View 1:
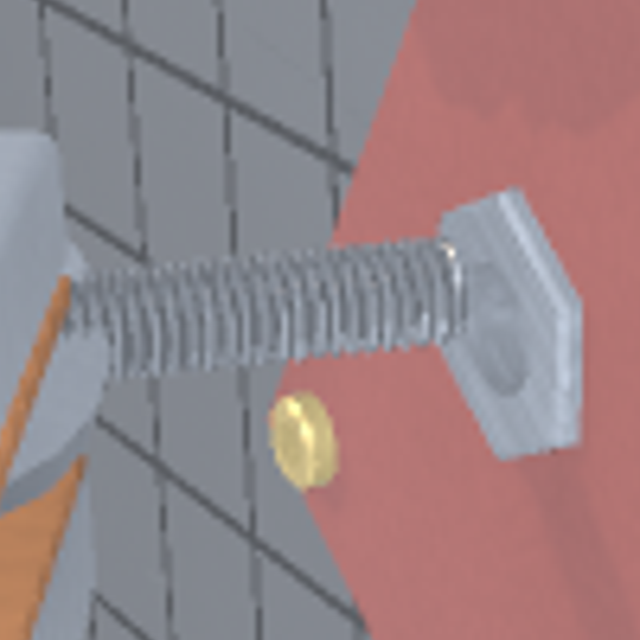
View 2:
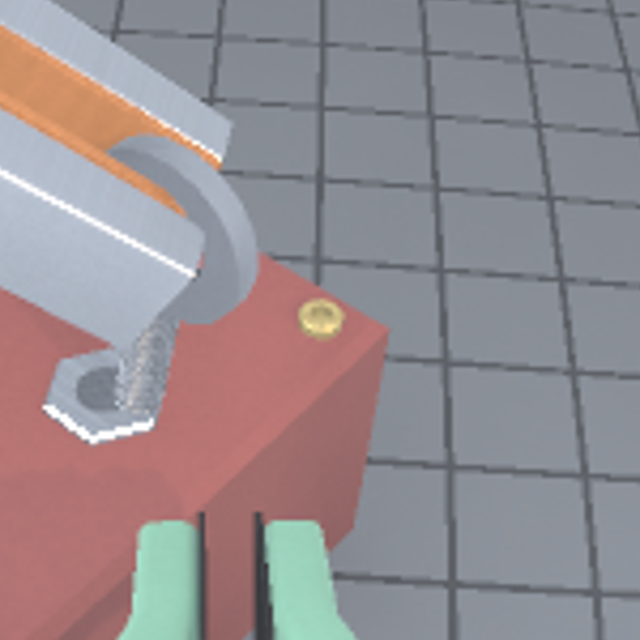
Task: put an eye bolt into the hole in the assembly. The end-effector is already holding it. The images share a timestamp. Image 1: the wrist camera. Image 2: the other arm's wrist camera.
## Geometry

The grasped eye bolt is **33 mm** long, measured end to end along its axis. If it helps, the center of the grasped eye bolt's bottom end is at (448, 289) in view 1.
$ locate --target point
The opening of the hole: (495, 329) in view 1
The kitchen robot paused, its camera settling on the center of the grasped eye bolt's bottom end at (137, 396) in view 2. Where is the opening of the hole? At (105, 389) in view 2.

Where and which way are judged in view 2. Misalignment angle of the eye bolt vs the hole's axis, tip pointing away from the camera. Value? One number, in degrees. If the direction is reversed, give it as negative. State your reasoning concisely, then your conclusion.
If it were straight, the eye bolt would be seen about 41° from end-on
It's seen about 37° from end-on
Its rear end leans 41 - 37 = 4° toward the camera, so its tip points away from the camera
Final answer: 4
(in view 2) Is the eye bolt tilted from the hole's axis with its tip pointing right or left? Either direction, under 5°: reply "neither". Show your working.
Tip at (137, 396)
30 mm back along its center line: (179, 184)
If it were straight, that would be at (135, 165)
The difference has a component of 43.3 px right
At about 11.85 px/mm, that's 43.3 / 11.85 = 3.7 mm
Its rear end leans asin(3.7 / 30) = 7° that way, so its tip points left
Final answer: left
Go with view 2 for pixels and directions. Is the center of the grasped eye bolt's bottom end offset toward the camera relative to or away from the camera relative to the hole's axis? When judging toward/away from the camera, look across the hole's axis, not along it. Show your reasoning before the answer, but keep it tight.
View 2: tip at (137, 396), hole at (105, 389)
View 1: tip at (448, 289), hole at (495, 329)
Let g be the gap along the axis, d the offset away from view 2's camera, and s the offset to the right in view 2
s ≈ 3.2 mm
In view 2 it looks -0.8 mm out along the axis: 0.66 g + 0.76 d - 0.01 s = -0.8
In view 1 it looks -2.2 mm across the axis (down is positive): 0.97 d - 0.26 s = -2.2
Solving: g = 0.5 mm, d = -1.4 mm
Final answer: toward
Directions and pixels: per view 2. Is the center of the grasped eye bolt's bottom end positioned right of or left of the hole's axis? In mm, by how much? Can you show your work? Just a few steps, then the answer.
Tip at (137, 396), hole at (105, 389)
Gap along the axis ≈ 0.5 mm
Pushed straight in, it lands at (137, 399)
Its miss has a component of 31.9 px right
Scale that way ≈ 9.98 px/mm
Offset = 31.9 / 9.98 = 3.2 mm
Final answer: right, 3.2 mm
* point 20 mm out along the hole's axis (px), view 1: (66, 426)
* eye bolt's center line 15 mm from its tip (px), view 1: (117, 324)
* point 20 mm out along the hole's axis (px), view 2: (100, 244)
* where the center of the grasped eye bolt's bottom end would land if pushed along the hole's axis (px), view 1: (458, 287)
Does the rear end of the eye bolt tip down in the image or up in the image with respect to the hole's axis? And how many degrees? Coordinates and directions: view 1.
up, 6°
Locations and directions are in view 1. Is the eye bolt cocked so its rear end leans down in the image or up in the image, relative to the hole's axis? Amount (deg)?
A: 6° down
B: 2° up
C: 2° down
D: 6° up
D
